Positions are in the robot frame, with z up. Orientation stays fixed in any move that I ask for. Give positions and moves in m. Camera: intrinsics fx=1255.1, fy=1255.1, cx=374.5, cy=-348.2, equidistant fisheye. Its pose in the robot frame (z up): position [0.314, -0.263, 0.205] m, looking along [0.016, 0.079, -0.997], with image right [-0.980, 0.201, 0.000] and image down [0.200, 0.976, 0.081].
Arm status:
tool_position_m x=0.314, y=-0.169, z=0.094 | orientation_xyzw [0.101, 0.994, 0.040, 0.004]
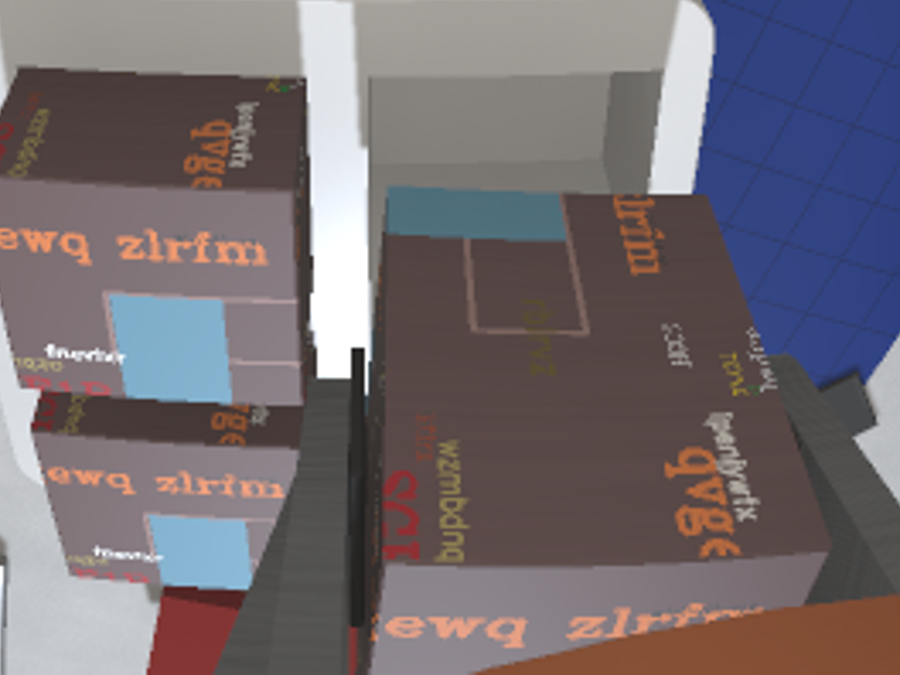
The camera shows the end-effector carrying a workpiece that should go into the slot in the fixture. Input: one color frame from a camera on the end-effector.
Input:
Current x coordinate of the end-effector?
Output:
0.314 m

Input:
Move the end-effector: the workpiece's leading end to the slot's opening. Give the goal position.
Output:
x=0.313, y=-0.175, z=0.073
